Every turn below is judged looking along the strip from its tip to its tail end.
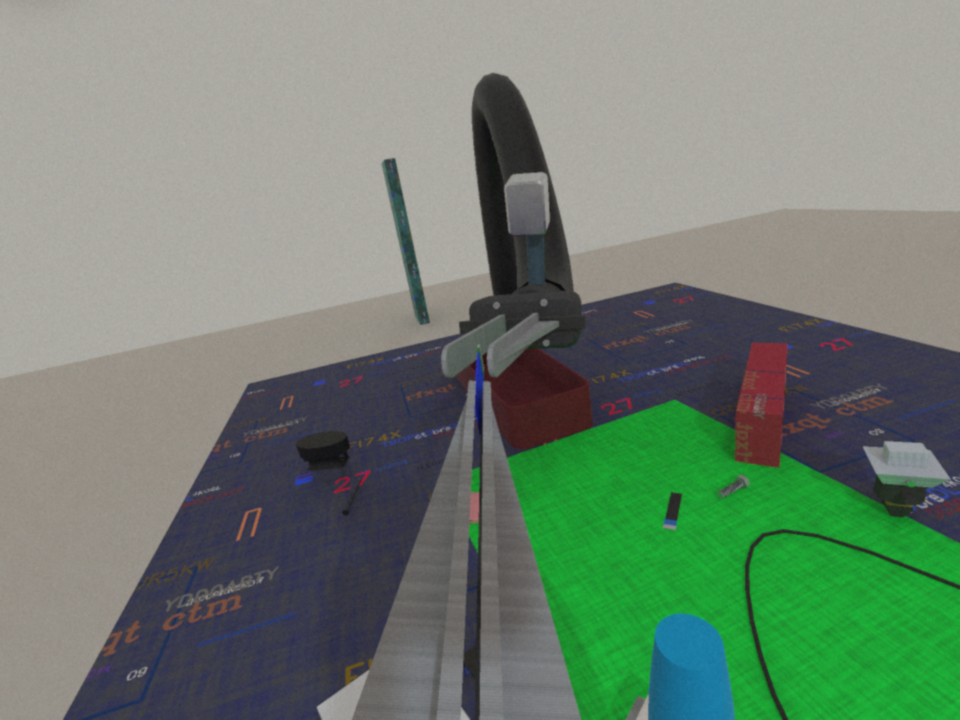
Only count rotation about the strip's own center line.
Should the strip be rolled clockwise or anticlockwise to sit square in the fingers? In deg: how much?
Anticlockwise, 13.1°
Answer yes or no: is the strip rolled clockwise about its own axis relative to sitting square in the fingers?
Yes
